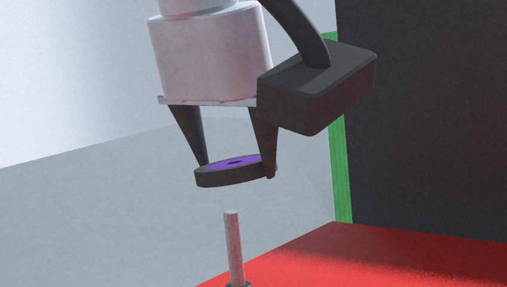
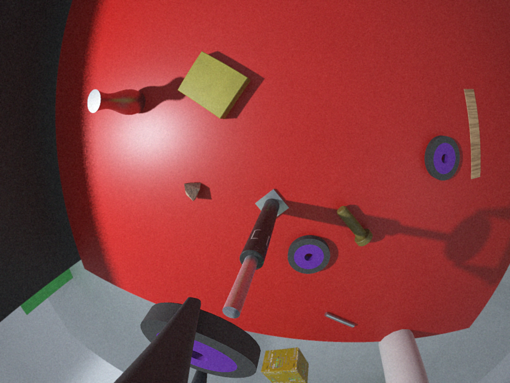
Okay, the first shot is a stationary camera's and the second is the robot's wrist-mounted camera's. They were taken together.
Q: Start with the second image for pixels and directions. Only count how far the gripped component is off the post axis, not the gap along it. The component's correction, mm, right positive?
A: 7 mm
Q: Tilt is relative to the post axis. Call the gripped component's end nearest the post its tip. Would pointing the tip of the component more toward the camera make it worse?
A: Yes
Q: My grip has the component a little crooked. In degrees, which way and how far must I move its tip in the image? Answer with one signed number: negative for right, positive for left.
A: -2°
